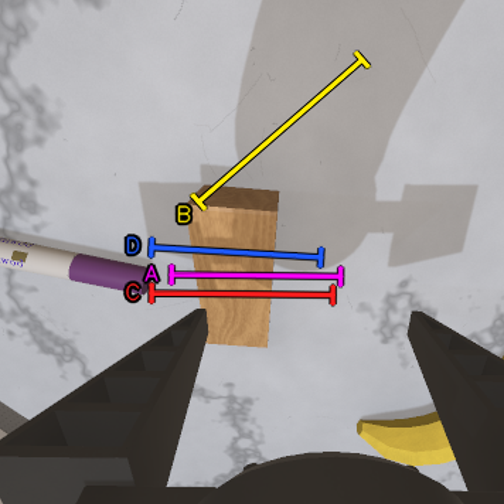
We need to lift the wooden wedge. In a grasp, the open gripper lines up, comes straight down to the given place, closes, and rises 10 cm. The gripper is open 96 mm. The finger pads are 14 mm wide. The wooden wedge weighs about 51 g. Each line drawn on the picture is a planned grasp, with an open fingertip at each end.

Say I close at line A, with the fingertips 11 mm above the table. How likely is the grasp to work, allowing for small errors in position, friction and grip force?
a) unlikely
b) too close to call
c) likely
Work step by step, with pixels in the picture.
Open fingertips: (171, 274) and (340, 276)
Way in: clear.
The fingers overlap it by 13 mm from their tips.
Width at the pads: 40 mm
Once gripped, the pads press on it head-on.
Weight: about 51 g
Center of mass: (237, 260), 10 mm horizontally from the middle of where it's gripped
The pads can hold that.
Answer: c
